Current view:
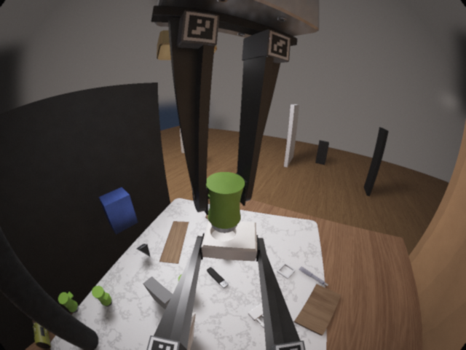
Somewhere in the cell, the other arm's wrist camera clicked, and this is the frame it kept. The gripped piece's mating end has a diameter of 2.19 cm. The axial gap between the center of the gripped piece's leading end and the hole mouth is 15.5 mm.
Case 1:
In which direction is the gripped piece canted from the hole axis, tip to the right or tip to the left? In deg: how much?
1 degree left

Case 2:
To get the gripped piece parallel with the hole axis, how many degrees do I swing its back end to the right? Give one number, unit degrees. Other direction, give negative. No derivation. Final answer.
-1

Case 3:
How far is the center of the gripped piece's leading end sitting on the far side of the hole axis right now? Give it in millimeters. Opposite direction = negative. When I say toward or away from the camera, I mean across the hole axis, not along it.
-7

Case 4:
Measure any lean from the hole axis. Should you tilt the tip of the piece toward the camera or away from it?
toward

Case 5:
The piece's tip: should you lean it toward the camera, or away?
toward

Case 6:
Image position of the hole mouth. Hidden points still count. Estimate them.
(223, 230)

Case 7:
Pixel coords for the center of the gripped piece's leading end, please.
(224, 223)

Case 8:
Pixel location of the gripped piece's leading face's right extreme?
(236, 223)

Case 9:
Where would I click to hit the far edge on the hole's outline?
(223, 222)

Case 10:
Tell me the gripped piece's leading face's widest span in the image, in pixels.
25

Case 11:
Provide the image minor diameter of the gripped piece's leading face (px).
18

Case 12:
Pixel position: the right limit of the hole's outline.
(236, 230)

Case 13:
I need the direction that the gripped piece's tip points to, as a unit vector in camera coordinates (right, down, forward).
[-0.05, 0.85, 0.52]

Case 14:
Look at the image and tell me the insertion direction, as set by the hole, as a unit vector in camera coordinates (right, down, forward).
[-0.03, 0.89, 0.46]

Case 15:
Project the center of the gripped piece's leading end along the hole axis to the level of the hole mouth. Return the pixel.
(224, 236)

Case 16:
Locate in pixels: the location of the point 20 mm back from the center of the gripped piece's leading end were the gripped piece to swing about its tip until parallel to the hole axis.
(224, 203)
